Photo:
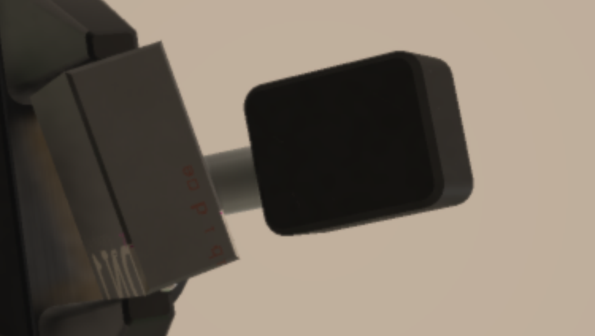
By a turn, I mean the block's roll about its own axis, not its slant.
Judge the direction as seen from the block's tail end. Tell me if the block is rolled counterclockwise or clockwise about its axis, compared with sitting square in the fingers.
Clockwise
